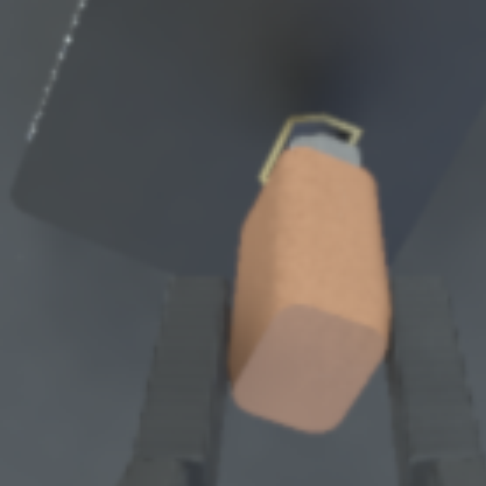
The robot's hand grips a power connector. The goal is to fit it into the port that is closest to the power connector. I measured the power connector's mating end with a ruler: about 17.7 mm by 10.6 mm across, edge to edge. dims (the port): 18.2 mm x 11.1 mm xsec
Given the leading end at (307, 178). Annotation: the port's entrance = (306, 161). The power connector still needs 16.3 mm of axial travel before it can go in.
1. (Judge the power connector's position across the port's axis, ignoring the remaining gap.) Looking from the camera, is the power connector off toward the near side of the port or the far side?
Near side

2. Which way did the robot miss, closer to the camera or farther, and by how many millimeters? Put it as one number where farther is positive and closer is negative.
-5 mm

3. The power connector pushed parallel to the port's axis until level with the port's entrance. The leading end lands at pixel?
(307, 136)

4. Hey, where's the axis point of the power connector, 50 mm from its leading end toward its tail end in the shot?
(308, 363)

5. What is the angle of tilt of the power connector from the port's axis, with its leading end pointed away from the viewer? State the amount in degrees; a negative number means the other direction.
0

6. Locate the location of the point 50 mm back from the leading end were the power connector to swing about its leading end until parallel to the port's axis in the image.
(307, 363)
